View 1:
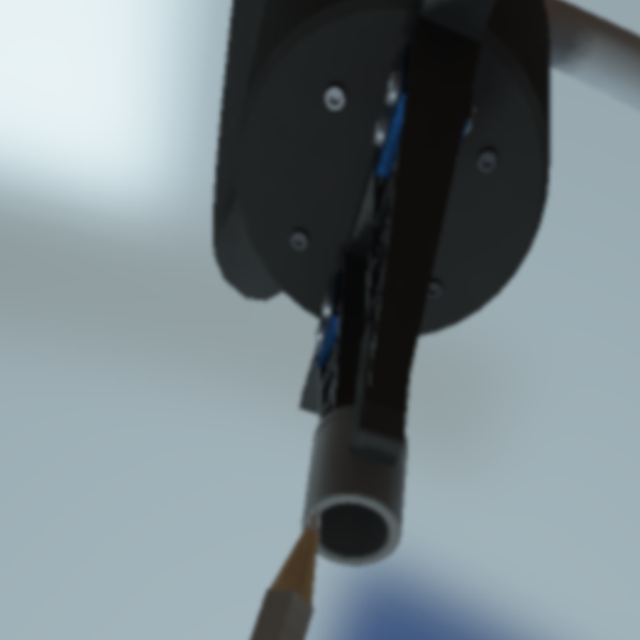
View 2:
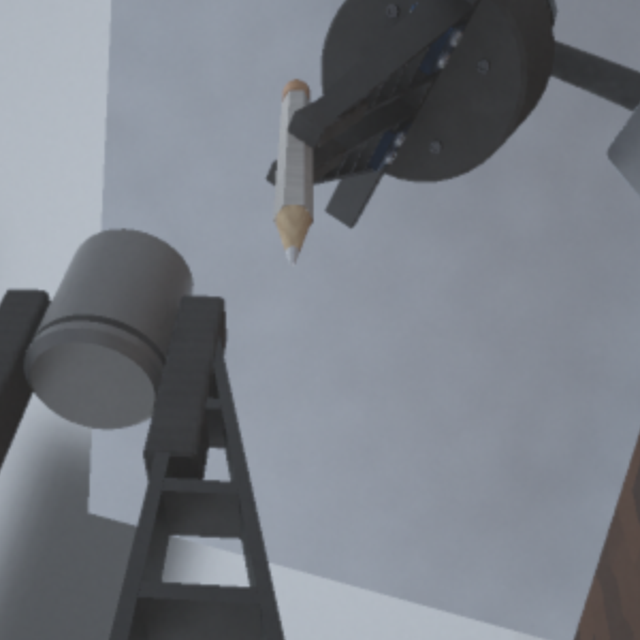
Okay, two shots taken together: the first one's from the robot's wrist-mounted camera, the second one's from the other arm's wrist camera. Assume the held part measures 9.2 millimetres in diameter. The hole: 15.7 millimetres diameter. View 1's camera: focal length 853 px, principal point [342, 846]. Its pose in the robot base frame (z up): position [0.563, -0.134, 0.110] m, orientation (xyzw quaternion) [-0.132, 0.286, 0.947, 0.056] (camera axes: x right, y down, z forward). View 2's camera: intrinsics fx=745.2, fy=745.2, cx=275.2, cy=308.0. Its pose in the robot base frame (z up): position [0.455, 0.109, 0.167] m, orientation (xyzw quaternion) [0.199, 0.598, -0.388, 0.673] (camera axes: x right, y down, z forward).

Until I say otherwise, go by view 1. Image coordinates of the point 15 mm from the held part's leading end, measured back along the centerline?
[295, 582]

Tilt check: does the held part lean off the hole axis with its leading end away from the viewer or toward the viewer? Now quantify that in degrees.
toward, 1°

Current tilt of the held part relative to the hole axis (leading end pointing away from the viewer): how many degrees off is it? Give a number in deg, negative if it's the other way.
-1

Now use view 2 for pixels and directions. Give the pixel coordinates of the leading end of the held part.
[292, 264]

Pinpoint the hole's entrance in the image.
[133, 278]

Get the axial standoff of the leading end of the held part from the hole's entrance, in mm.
22.1 mm

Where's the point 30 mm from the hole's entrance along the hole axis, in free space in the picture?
[167, 186]

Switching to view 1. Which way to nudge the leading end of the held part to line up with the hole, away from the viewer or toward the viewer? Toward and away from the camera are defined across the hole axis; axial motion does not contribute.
away

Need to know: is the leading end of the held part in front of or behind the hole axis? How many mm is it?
in front, 27.8 mm

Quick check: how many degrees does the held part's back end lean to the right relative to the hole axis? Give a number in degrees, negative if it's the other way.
-8

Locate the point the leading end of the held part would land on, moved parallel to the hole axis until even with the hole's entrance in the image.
[329, 416]

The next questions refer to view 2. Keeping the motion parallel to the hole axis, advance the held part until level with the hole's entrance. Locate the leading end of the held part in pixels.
[284, 338]

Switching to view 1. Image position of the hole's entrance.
[351, 533]

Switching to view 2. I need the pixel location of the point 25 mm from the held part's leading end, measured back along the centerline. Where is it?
[293, 211]

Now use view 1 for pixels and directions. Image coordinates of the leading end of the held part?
[317, 512]

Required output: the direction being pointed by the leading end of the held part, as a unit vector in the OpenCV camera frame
[0.23, -0.90, 0.36]

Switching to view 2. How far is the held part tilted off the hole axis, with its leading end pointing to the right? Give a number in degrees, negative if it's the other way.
1
